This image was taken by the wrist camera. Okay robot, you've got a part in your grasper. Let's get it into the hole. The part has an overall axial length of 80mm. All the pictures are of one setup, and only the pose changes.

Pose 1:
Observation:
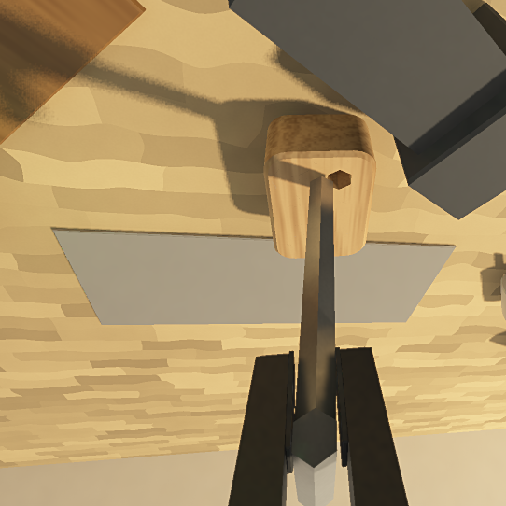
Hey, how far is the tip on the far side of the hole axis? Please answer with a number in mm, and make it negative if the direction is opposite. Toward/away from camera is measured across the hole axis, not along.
0
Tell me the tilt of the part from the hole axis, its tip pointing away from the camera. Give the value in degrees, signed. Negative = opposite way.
+6
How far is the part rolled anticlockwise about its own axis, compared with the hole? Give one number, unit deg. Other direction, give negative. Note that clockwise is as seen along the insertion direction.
0

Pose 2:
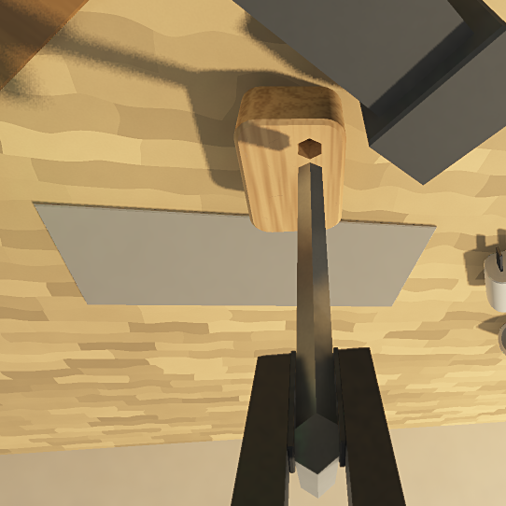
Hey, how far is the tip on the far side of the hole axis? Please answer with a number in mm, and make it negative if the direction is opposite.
0
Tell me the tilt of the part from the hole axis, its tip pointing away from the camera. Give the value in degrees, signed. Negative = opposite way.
0
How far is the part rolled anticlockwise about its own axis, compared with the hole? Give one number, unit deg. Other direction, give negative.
0

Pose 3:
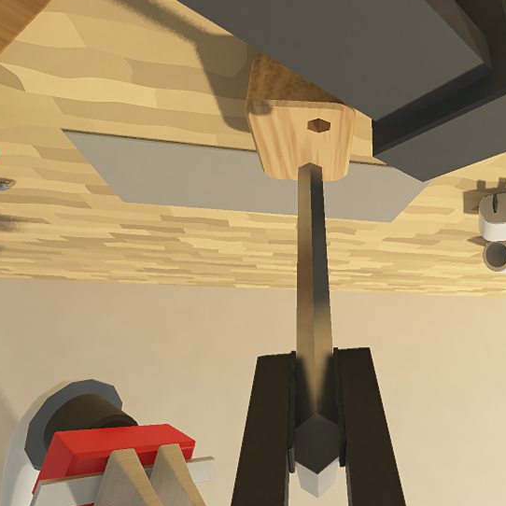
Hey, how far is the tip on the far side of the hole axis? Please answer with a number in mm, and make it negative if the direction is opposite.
-2
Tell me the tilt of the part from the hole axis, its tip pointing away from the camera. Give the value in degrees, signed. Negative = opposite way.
+21
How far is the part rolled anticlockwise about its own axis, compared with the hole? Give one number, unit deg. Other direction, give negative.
0

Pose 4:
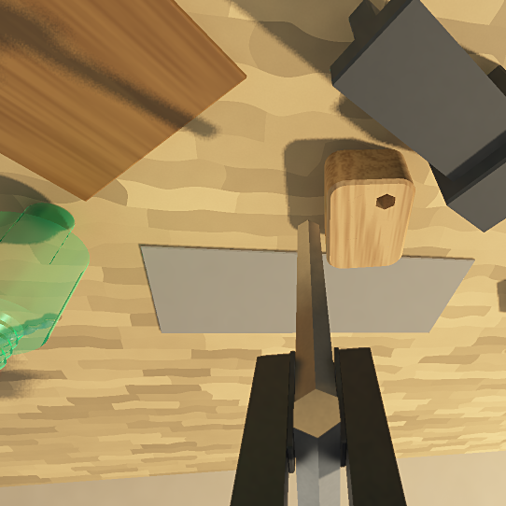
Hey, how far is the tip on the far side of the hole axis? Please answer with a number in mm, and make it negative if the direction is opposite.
-13
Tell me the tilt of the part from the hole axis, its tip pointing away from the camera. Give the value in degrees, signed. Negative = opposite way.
+20
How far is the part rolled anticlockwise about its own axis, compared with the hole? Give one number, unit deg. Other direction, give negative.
0

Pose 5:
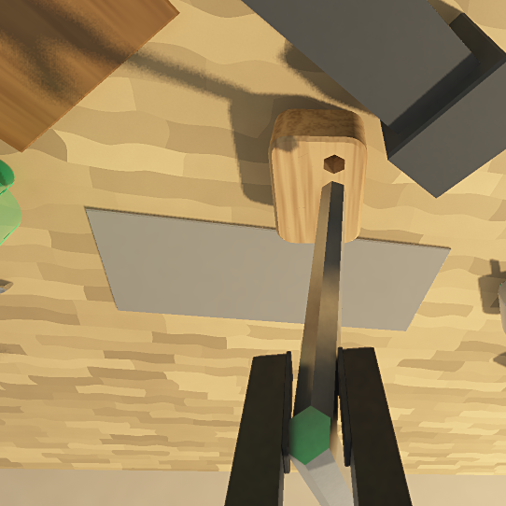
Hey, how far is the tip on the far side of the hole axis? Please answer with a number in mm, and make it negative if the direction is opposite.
-3
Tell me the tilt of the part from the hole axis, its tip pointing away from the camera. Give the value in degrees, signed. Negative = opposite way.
+3
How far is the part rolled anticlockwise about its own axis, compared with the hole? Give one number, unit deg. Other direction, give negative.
+12

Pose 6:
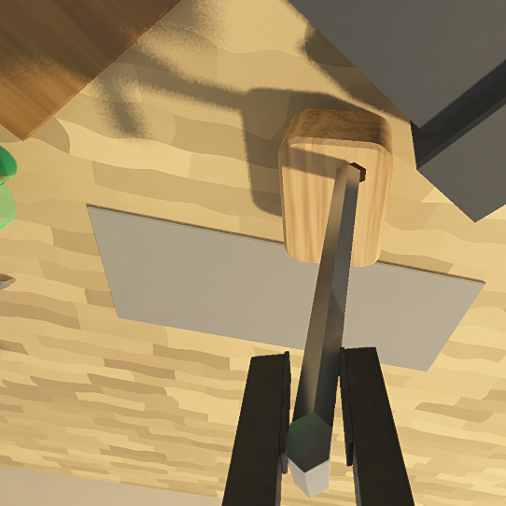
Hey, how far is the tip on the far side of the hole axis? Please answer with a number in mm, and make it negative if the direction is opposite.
0
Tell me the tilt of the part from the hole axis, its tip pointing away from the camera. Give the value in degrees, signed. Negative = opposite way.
-7
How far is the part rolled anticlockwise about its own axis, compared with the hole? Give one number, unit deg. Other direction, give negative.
0
